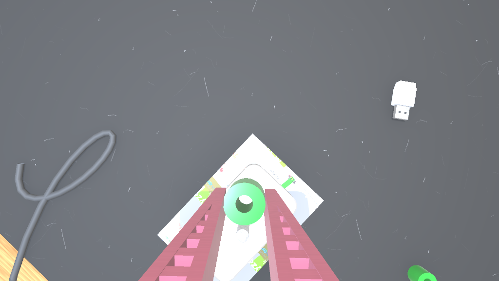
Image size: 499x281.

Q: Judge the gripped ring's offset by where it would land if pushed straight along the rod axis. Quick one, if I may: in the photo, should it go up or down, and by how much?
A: Down, 20.0 mm
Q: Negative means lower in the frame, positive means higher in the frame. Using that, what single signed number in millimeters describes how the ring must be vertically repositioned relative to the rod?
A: -20.0 mm
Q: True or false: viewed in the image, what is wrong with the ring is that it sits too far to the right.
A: True
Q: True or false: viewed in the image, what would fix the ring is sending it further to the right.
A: False
